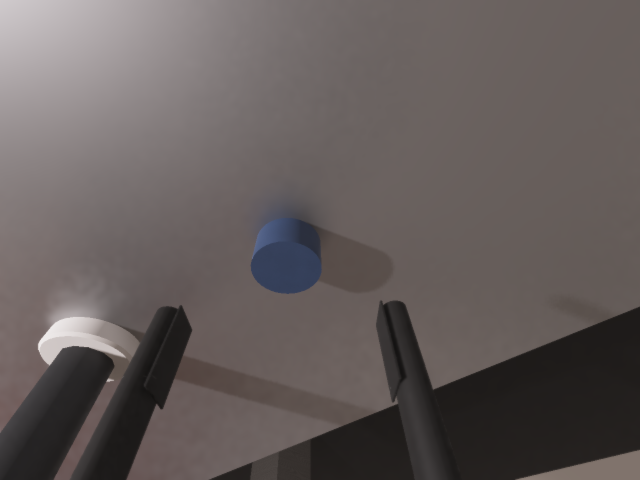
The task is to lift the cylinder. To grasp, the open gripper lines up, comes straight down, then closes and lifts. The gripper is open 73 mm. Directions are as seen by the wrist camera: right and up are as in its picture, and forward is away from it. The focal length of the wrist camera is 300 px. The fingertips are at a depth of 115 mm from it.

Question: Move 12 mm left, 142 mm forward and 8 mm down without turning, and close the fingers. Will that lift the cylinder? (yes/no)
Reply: no

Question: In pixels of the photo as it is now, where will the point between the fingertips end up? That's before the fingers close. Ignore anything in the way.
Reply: (289, 282)

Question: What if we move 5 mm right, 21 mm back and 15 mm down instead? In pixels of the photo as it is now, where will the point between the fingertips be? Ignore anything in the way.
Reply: (290, 378)

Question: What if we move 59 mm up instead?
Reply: (283, 162)
